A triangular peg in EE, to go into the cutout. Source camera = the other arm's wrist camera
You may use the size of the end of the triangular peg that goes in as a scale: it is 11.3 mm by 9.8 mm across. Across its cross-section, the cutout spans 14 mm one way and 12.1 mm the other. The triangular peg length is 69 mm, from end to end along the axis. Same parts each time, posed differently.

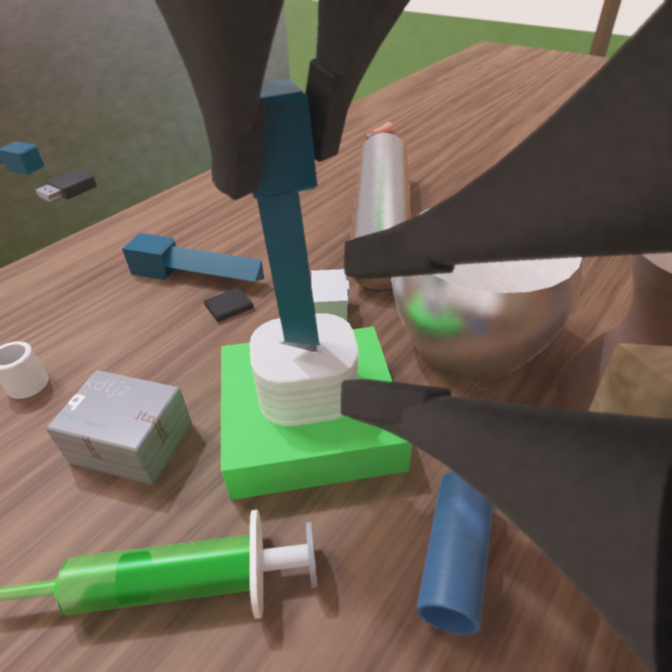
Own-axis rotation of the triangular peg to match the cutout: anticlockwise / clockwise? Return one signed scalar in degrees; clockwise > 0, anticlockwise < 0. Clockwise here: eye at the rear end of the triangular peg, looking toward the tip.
5

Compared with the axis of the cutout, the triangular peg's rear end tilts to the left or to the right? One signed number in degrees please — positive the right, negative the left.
-3

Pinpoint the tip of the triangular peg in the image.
[305, 336]

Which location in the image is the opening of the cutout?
[304, 339]

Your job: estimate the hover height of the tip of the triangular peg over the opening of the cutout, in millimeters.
5.5 mm

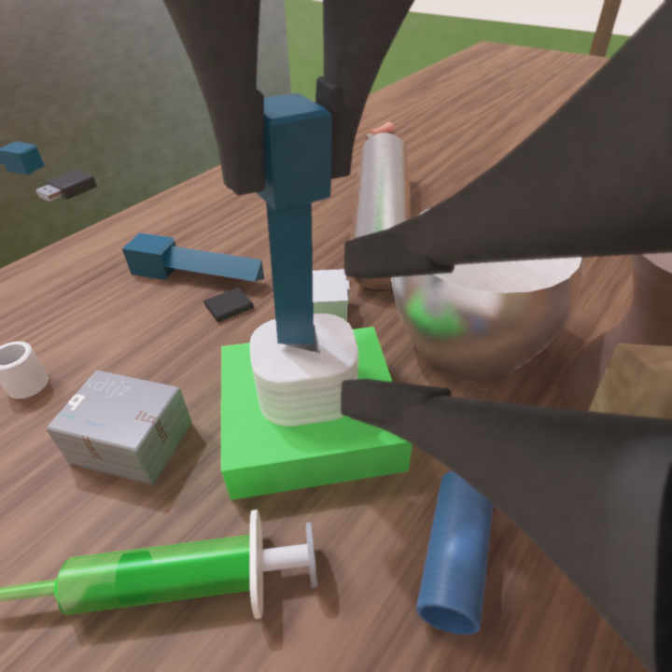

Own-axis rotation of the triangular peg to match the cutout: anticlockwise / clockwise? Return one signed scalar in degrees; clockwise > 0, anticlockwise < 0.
22

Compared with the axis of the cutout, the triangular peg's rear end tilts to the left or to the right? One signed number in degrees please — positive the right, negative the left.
2

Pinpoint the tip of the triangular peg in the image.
[296, 337]

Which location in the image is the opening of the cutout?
[304, 339]

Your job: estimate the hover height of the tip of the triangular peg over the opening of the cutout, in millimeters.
1.9 mm

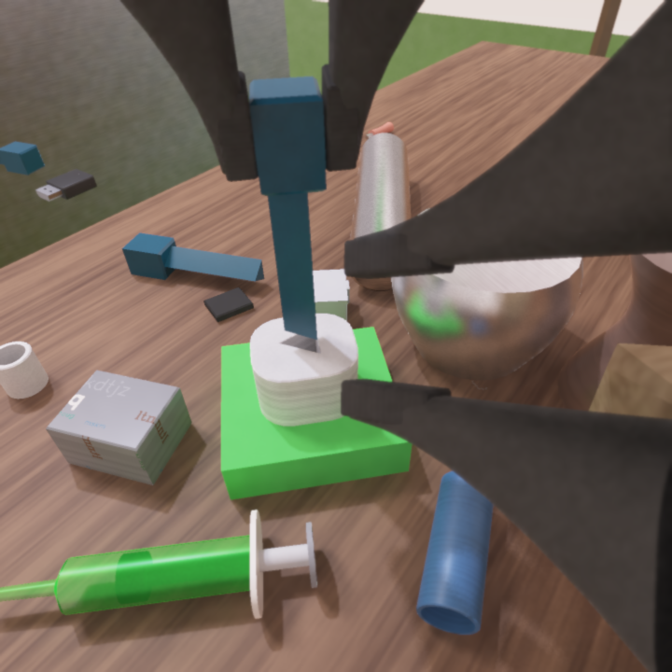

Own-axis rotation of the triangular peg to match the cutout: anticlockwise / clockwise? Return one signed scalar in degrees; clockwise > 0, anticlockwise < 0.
-3

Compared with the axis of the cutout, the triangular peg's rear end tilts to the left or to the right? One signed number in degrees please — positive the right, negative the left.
0

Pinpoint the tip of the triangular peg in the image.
[305, 328]

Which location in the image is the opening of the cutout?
[304, 339]

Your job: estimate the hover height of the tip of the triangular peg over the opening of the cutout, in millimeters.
6.0 mm

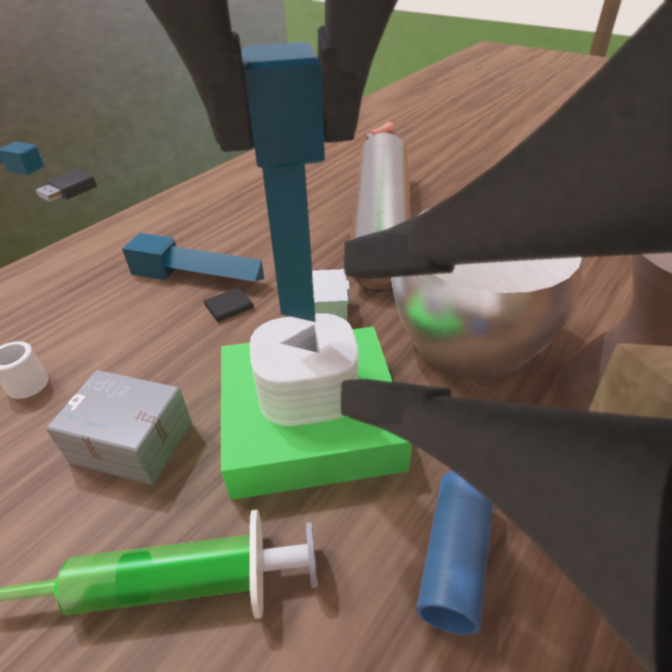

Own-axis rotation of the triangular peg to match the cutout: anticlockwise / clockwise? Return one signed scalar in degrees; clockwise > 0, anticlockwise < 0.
0

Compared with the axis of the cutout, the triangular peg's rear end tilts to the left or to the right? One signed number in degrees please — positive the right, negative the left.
0

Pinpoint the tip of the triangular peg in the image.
[302, 311]

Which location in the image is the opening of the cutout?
[304, 339]

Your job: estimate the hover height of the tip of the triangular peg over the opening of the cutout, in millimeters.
12.9 mm

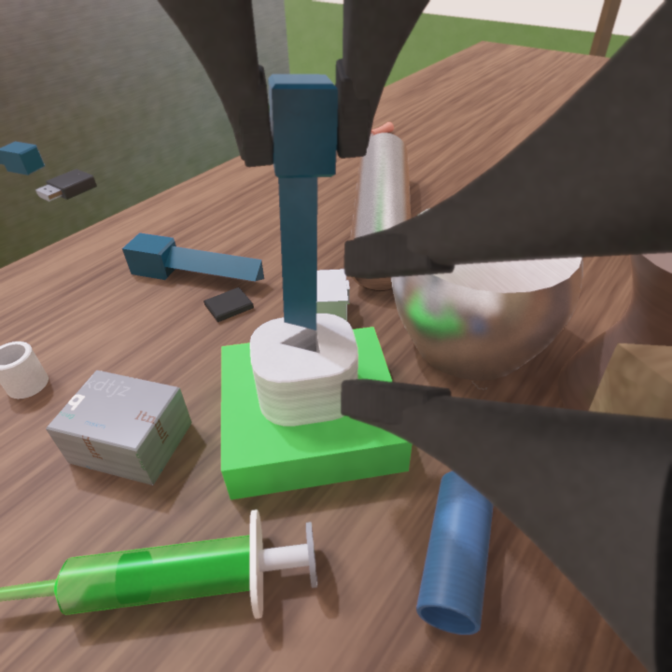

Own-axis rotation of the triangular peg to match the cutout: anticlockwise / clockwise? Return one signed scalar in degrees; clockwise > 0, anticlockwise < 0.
-1

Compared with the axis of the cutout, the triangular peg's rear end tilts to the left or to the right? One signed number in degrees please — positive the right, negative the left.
4

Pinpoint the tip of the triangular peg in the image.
[304, 321]

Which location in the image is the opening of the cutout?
[304, 339]

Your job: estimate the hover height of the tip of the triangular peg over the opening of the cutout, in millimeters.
4.4 mm

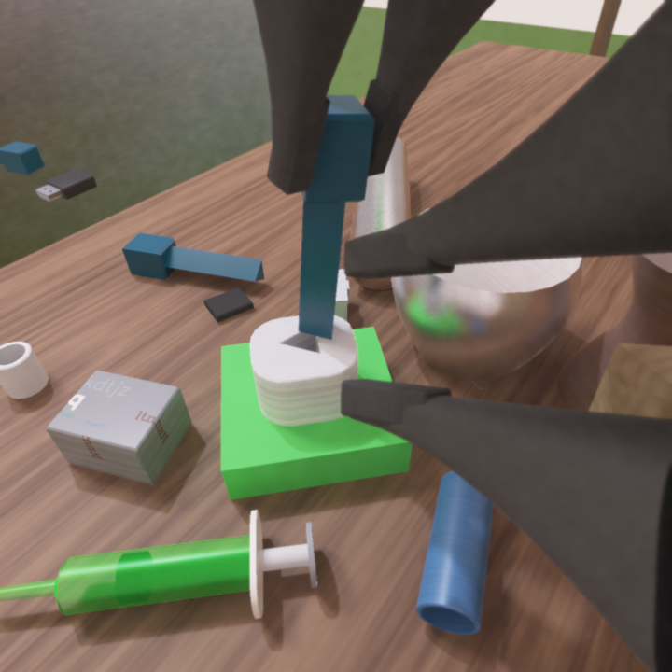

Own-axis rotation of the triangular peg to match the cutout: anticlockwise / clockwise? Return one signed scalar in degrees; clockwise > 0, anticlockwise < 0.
4

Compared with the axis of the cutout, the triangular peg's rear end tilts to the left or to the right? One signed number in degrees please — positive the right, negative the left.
6

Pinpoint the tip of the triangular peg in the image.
[318, 329]

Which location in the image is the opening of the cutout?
[304, 339]

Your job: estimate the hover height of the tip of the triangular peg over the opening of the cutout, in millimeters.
0.6 mm
